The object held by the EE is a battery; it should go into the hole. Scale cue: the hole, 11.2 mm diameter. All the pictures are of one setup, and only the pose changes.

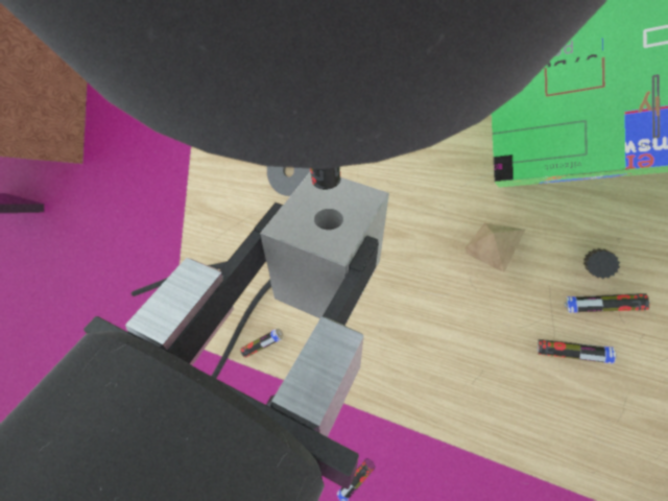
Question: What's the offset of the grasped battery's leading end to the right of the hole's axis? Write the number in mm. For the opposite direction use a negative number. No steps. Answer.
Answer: -1
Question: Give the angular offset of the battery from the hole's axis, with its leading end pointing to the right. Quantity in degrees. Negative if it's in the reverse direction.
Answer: +4.1
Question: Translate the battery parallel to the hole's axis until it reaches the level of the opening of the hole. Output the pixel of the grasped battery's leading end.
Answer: x=327, y=211
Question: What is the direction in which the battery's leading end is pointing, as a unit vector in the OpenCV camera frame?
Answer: [0.07, 0.65, 0.75]
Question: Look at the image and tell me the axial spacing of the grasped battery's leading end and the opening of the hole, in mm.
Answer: 15 mm

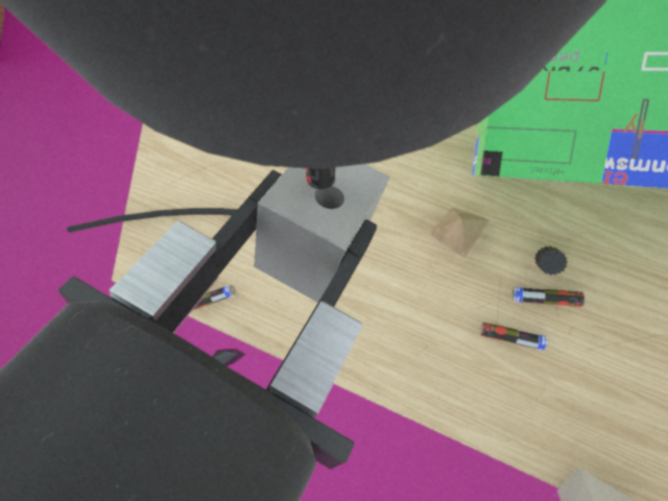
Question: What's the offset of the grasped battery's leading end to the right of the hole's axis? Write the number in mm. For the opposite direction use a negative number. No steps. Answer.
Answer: -5
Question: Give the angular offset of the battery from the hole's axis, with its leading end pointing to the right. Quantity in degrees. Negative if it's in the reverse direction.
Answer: +12.2
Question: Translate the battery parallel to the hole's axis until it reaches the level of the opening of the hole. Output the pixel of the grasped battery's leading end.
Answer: x=318, y=189
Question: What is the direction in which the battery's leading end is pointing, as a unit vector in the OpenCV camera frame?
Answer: [0.00, 0.63, 0.78]
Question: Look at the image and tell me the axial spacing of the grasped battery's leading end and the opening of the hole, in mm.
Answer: 5 mm

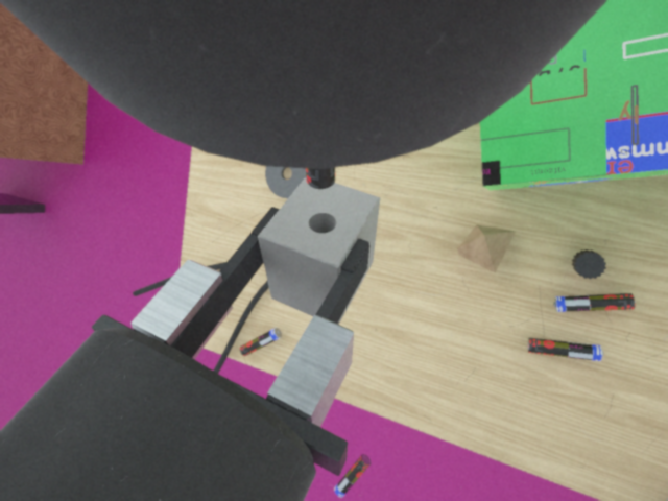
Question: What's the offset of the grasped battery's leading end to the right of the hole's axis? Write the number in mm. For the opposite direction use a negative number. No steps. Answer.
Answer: 0
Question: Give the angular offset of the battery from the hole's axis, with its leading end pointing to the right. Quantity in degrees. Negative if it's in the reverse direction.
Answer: 0.0
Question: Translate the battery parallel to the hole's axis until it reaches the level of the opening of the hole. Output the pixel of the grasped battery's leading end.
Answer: x=322, y=222
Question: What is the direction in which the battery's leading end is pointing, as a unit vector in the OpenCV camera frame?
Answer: [0.00, 0.63, 0.78]
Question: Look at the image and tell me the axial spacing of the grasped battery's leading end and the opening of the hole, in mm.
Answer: 23 mm

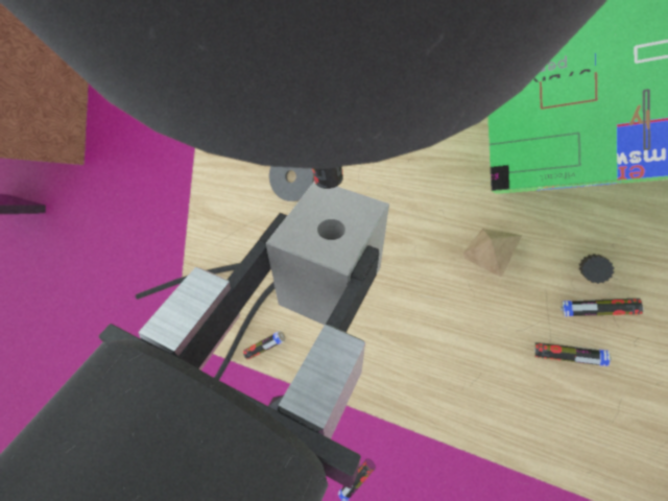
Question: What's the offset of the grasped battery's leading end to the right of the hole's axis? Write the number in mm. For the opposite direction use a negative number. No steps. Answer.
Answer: -1
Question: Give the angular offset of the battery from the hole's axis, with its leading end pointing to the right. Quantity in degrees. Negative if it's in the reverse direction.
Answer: +6.0
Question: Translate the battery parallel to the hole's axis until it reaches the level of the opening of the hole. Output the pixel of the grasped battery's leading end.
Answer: x=329, y=222
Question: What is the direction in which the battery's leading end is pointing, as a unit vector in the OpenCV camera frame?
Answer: [0.11, 0.62, 0.77]
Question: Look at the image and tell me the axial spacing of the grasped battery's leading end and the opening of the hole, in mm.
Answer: 23 mm

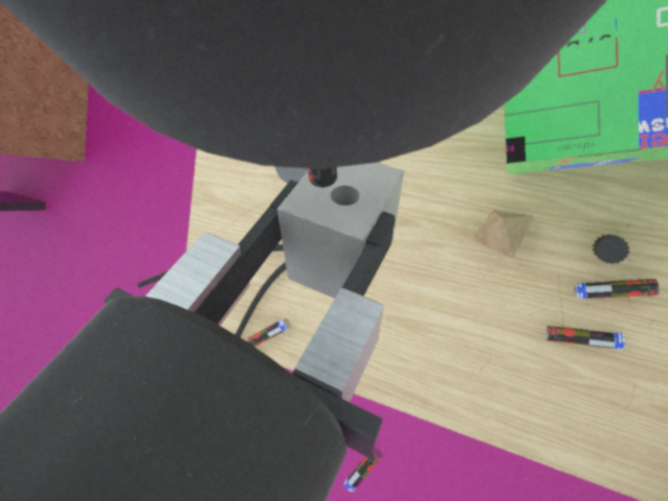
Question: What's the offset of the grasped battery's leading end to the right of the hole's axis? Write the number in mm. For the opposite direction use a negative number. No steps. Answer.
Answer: -8
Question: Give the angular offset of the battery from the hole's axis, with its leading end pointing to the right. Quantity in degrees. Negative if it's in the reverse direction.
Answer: +1.4
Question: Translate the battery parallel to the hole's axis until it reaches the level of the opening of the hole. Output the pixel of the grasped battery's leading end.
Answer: x=323, y=197
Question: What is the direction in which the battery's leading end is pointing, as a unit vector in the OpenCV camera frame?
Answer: [0.03, 0.57, 0.82]
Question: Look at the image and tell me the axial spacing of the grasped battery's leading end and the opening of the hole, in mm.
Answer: 10 mm

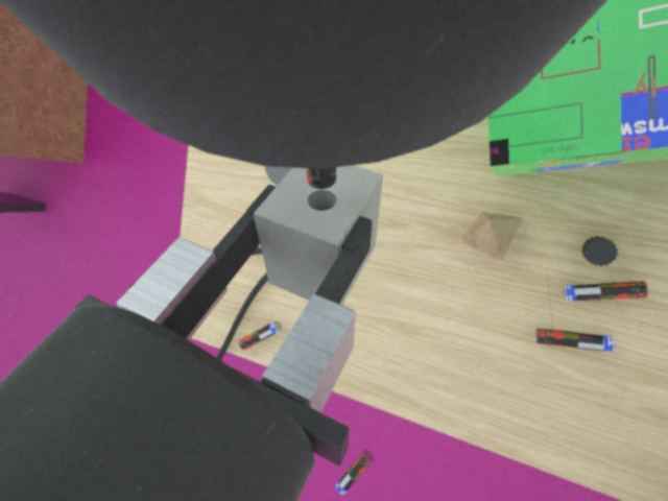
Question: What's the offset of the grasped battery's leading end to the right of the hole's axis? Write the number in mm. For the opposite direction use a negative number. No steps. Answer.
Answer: 0
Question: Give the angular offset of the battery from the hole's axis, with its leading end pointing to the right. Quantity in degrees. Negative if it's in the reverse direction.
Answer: +0.4
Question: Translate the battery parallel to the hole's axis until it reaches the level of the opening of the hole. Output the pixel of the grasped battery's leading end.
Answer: x=322, y=200
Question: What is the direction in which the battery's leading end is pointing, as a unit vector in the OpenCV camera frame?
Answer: [0.01, 0.63, 0.78]
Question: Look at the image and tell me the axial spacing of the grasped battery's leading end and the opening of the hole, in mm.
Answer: 10 mm
